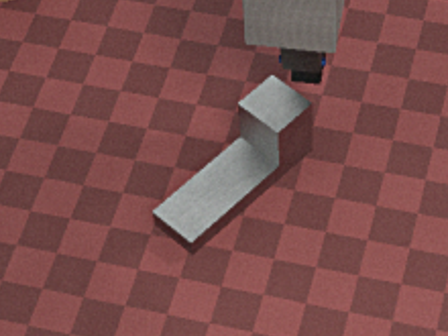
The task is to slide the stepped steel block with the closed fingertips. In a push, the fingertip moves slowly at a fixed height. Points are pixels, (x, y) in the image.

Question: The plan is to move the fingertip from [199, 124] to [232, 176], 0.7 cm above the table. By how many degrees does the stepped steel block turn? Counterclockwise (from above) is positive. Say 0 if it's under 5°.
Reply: 24
